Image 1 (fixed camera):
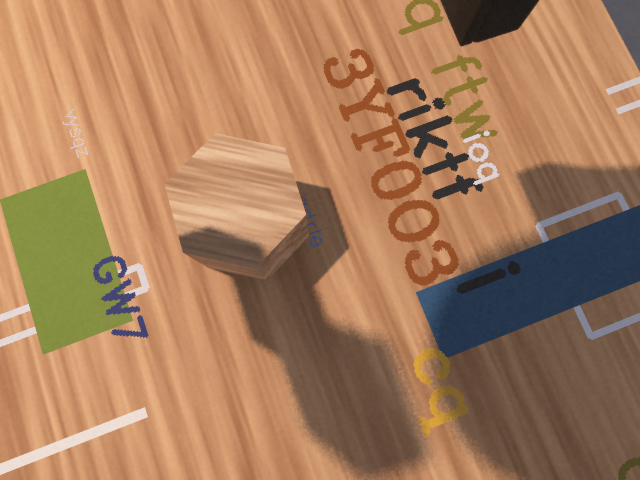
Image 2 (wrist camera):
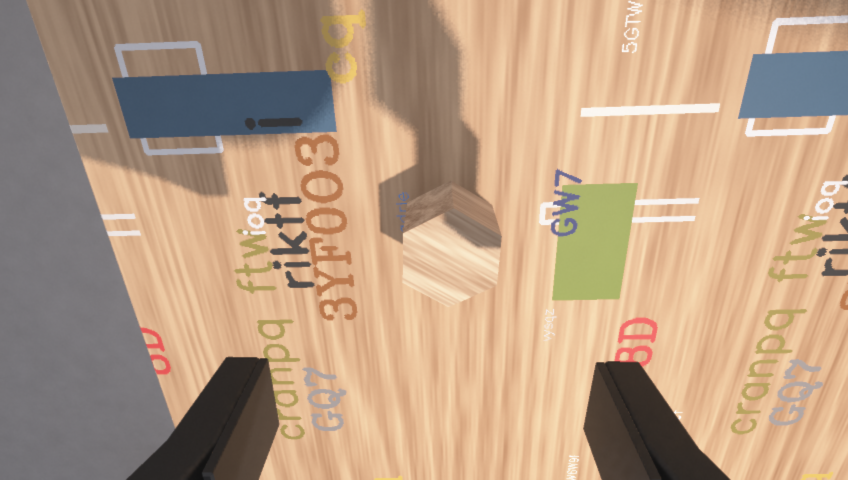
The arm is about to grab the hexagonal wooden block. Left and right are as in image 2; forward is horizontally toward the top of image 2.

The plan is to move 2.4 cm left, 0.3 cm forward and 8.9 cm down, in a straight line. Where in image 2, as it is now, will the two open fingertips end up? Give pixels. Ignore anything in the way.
(280, 243) and (475, 244)

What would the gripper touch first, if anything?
The hexagonal wooden block

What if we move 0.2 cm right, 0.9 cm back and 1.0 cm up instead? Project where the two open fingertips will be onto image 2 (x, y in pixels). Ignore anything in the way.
(277, 444) and (603, 449)

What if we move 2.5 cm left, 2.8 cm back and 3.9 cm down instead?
(249, 374) and (479, 377)
